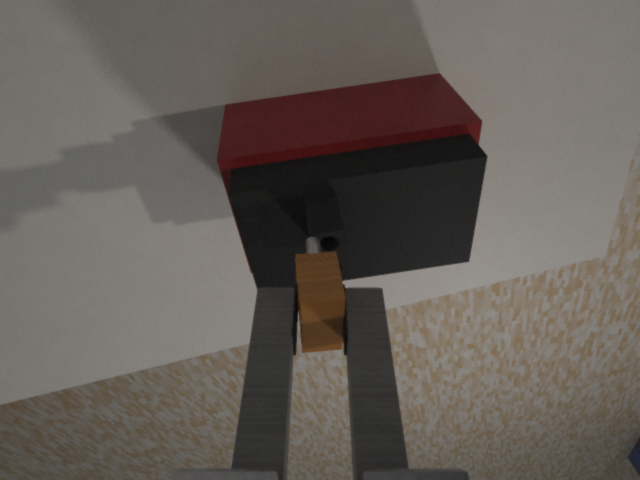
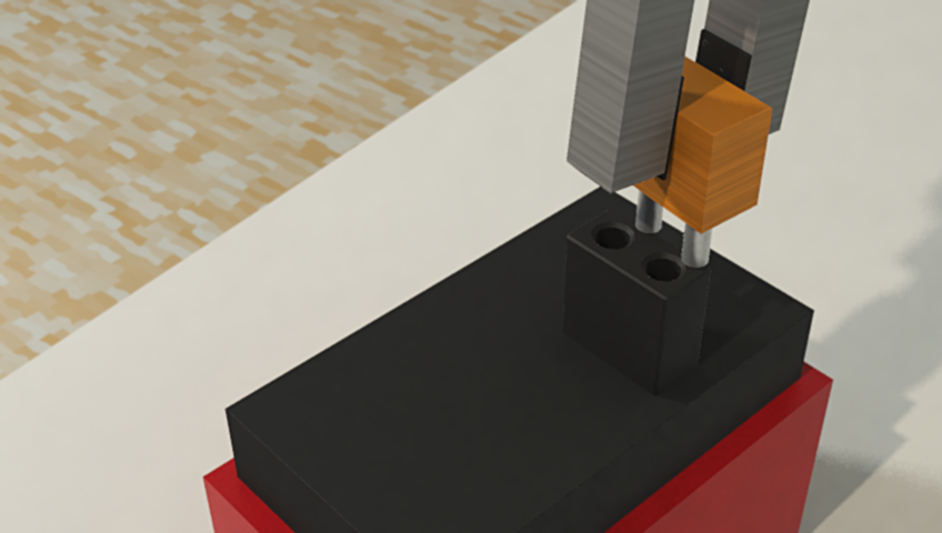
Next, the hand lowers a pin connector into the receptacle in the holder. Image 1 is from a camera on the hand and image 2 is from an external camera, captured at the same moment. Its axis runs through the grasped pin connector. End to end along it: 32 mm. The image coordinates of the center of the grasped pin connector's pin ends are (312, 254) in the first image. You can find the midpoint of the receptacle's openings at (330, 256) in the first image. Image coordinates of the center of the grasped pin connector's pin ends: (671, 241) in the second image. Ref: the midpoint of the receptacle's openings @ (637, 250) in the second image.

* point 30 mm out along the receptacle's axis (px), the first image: (342, 322)
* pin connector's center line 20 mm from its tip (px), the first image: (318, 296)
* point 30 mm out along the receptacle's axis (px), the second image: (650, 107)
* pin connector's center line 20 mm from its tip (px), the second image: (681, 149)
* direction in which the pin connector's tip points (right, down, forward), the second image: [0.01, 0.77, 0.64]
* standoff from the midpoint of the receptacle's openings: 0.1 mm
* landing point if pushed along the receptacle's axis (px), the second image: (671, 242)
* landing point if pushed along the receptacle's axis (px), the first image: (312, 254)
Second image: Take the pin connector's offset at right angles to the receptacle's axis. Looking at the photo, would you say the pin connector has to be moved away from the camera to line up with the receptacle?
No
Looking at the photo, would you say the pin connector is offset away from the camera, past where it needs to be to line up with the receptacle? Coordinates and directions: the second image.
Yes
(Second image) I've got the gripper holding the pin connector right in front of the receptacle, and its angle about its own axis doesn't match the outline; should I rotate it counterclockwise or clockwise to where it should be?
Rotate it 6° counterclockwise.
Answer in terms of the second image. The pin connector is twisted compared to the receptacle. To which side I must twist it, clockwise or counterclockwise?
Counterclockwise
